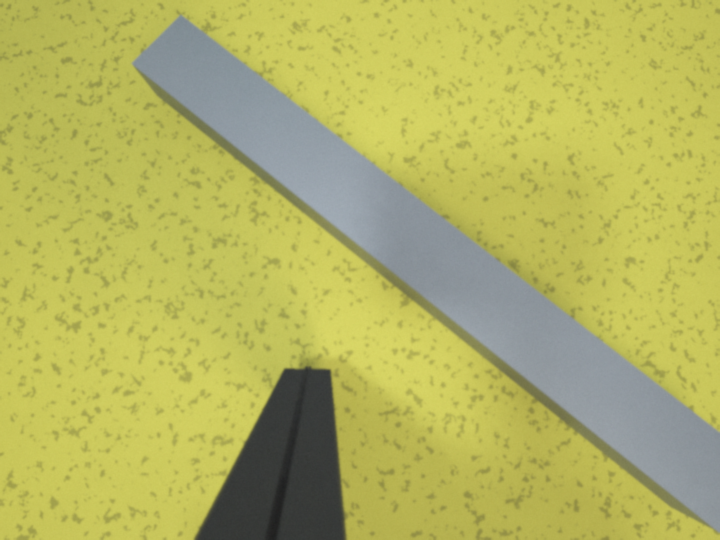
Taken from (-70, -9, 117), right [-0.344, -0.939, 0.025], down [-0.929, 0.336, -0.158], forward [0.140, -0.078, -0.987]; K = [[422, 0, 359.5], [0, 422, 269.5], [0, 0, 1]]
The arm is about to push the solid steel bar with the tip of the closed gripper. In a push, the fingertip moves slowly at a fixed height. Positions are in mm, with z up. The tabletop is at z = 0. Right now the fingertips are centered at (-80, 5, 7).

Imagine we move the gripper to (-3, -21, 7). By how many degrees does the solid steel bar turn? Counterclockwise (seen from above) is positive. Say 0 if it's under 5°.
-18
